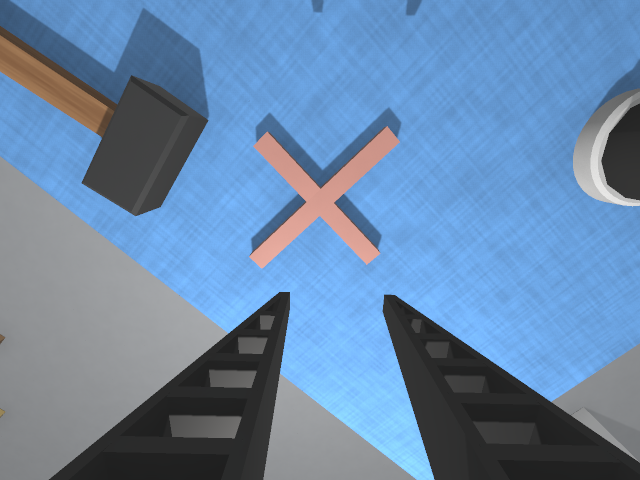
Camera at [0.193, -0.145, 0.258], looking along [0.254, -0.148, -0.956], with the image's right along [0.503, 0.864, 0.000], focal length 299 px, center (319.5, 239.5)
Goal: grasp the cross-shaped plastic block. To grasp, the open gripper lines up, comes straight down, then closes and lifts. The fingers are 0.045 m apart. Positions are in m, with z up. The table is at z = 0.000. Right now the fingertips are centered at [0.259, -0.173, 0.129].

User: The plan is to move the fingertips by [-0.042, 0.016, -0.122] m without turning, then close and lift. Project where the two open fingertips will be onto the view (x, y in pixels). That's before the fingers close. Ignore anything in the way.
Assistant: [294, 181] and [348, 182]

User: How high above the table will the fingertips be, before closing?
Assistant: 0.006 m

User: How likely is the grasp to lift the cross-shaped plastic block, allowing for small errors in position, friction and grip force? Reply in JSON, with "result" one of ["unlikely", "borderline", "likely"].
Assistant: {"result": "unlikely"}

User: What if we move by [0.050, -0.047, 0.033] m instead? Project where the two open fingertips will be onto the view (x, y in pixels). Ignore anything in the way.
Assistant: [251, 473] and [354, 475]

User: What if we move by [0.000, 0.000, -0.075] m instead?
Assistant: [299, 249] and [362, 251]

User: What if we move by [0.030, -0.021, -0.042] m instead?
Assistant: [292, 319] and [361, 320]

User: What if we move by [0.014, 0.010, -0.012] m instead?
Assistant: [322, 301] and [408, 303]
